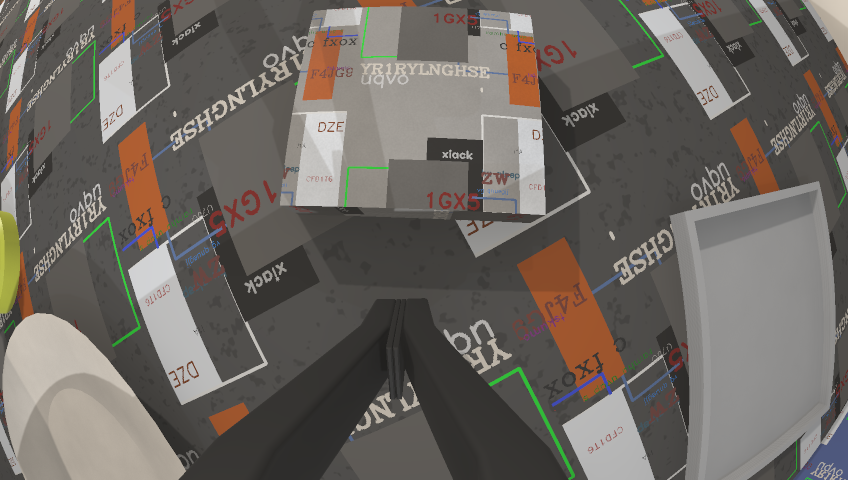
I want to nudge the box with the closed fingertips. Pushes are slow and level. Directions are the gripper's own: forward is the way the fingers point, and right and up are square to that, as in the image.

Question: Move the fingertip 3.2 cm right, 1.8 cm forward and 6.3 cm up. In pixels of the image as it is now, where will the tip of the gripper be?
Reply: (477, 156)

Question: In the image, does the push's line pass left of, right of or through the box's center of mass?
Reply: Right of it

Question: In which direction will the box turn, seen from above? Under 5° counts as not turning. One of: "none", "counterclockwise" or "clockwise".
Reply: counterclockwise

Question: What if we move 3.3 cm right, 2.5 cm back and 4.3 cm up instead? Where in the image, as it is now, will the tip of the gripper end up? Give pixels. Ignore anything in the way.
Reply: (501, 215)

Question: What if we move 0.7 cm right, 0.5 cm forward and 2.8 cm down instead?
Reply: (422, 374)
